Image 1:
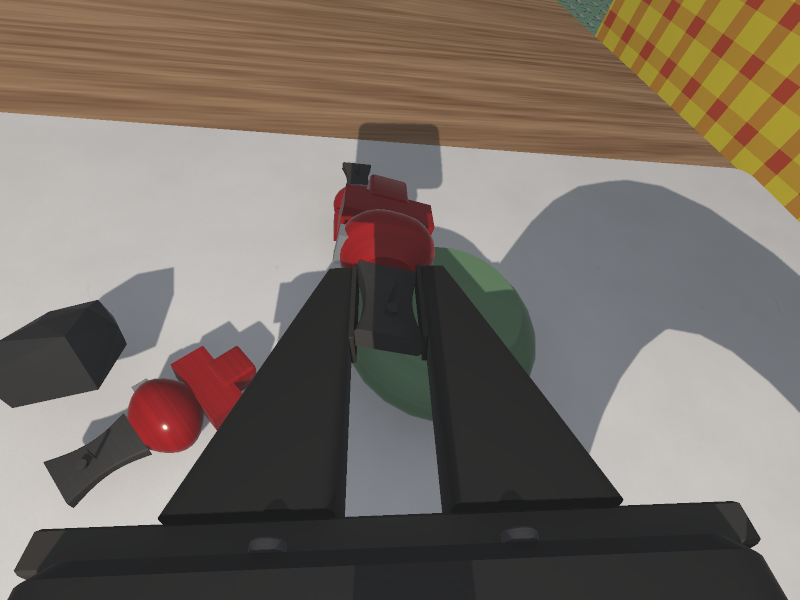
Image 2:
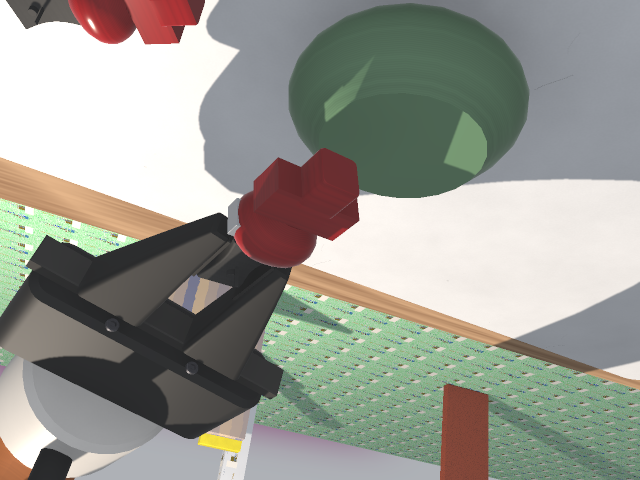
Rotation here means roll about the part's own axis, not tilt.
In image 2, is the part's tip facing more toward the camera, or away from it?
Toward
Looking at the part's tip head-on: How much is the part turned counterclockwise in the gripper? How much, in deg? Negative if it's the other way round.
17.4
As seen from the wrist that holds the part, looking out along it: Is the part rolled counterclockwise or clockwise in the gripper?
Clockwise
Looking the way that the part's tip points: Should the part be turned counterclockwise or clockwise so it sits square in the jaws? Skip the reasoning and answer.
Counterclockwise
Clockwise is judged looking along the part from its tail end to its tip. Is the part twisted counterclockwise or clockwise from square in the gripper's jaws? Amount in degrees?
17.4° clockwise
